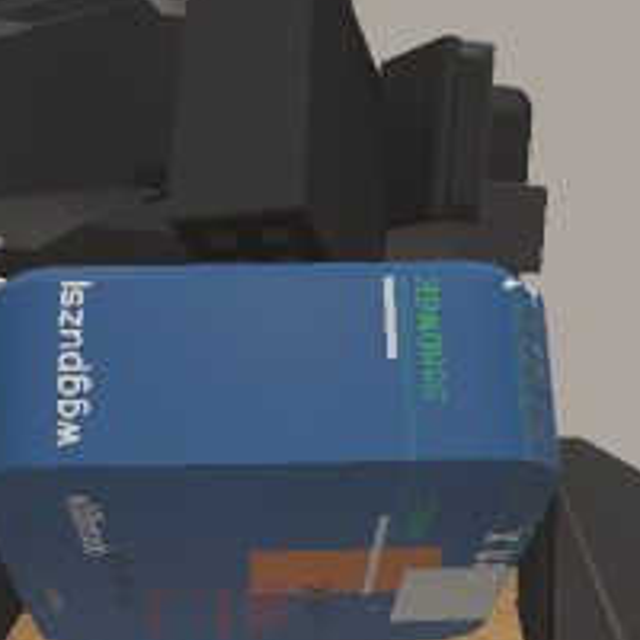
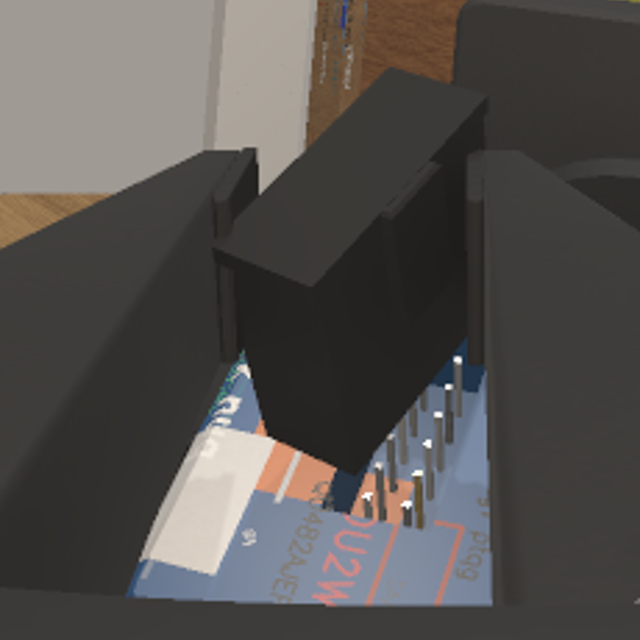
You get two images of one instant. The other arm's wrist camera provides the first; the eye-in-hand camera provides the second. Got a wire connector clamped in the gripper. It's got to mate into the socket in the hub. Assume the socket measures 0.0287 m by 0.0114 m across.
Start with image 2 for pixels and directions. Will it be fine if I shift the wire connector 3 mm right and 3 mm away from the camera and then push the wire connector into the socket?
No. That move goes the wrong way. Tilt the wire connector's tail end 4° right, pivoting on its leading end. Turn it 17° counterclockwise, as seen from its tail end. Shift the wire connector 3 mm right and 3 mm towards the camera. Then guide it straight in.

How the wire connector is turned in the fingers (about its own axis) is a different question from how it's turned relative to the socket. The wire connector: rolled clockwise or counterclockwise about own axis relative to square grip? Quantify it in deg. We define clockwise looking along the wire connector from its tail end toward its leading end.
31° clockwise
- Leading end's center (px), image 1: (283, 298)
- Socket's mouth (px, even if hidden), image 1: (244, 363)
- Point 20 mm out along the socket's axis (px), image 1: (241, 152)
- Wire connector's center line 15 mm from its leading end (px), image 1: (290, 143)
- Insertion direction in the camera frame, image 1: [0.05, 0.90, -0.43]
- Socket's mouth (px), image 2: (413, 416)
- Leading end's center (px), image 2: (387, 366)
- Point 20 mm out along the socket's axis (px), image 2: (407, 281)
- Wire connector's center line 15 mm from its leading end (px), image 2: (370, 264)
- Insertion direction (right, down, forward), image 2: [0.00, 0.84, 0.54]
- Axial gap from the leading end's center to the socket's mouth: 5 mm
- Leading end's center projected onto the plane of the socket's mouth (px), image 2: (389, 397)
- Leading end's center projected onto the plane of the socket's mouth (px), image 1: (285, 353)
